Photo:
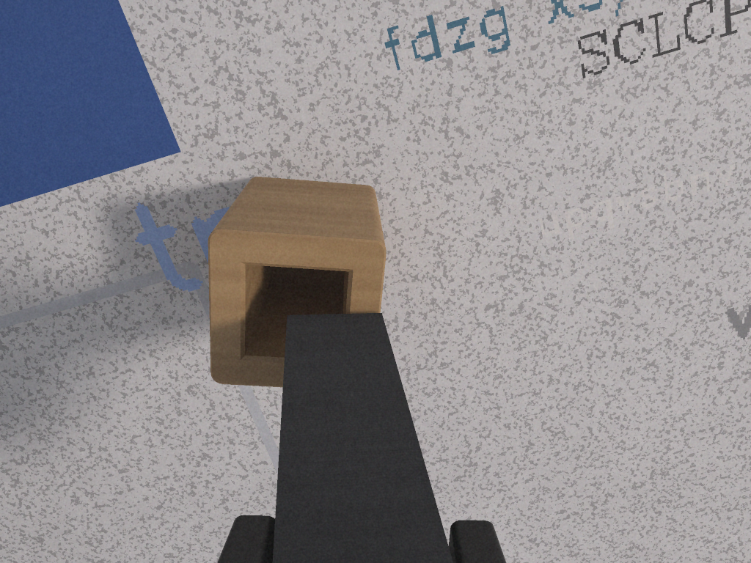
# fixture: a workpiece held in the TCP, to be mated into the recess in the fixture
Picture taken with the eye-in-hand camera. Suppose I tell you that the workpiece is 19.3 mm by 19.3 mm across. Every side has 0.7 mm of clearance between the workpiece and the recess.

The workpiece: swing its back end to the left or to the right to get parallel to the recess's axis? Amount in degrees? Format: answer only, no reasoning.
4 deg left
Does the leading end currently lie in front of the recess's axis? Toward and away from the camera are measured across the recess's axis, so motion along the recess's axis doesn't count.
No
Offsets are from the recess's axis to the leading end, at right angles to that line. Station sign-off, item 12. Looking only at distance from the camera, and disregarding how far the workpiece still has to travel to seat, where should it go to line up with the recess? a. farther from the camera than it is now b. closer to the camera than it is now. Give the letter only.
b
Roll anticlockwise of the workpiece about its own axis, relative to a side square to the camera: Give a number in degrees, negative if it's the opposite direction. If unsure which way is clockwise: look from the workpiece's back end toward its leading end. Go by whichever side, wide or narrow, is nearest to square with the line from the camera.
-5
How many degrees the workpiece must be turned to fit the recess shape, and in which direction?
3° clockwise
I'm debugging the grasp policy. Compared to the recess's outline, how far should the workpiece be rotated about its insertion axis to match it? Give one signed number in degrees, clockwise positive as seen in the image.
3°
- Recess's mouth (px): (295, 316)
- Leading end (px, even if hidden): (334, 353)
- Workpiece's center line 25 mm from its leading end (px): (341, 425)
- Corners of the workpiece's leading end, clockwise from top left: (291, 316), (377, 314), (374, 387), (293, 390)
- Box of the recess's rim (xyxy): [244, 266, 348, 362]
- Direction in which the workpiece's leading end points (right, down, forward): [-0.11, -0.38, 0.92]
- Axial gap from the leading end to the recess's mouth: 0.9 mm
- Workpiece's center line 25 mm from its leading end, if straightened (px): (331, 424)
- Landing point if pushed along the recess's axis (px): (334, 351)
